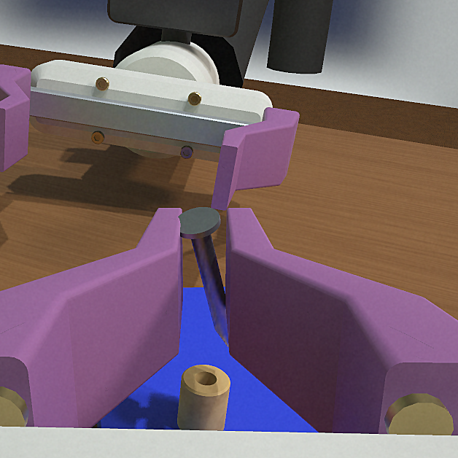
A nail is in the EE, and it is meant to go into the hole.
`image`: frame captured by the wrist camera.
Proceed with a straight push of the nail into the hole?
No. Tilt the nail's tail end 15° right and 14° farther from the camera, pivoting on its bottom. Shift the nail 3.5 mm left and 0.6 mm closer to the camera. Then guide it straight in.
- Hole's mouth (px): [205, 378]
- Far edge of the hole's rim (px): [206, 371]
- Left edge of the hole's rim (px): [195, 376]
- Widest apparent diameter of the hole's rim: 22 px
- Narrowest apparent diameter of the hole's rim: 14 px
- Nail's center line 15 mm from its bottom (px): [213, 287]
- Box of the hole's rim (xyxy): [195, 371, 216, 385]
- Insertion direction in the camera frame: [-0.07, 0.92, 0.39]
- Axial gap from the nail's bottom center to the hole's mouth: 7.9 mm
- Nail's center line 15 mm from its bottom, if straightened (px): [237, 276]
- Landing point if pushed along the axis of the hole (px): [223, 379]
